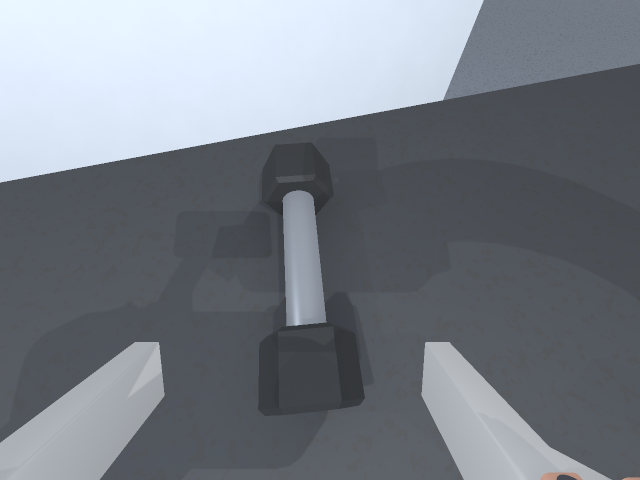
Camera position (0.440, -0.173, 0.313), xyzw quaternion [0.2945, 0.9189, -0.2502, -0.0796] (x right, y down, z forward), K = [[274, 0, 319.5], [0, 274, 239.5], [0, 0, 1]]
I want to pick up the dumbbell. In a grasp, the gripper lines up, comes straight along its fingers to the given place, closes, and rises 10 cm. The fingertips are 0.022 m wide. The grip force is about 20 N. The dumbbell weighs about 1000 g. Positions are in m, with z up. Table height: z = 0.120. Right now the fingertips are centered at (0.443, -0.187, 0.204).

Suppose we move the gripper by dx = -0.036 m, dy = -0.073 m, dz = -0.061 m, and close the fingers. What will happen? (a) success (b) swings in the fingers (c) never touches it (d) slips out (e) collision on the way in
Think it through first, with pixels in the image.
Open fingertips: (219, 251) and (353, 251)
Their height above the table: 0.023 m
Way in: clear.
The fingers overlap it by 0.025 m from their tips.
Width at the pads: 0.024 m
Once gripped, the pads press on it head-on.
Weight: about 1000 g
Center of mass: (302, 258)
The pads can hold that.
Answer: a
